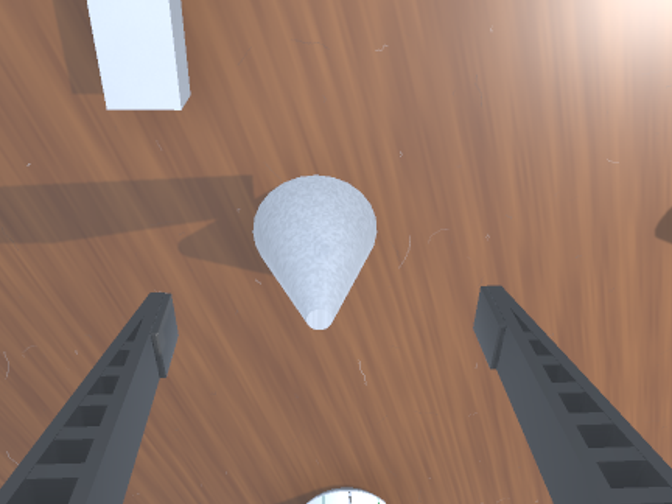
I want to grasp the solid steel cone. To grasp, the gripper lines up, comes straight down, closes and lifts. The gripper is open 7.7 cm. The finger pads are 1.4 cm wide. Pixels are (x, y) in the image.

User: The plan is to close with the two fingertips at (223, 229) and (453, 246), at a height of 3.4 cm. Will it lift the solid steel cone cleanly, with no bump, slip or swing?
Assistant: No.
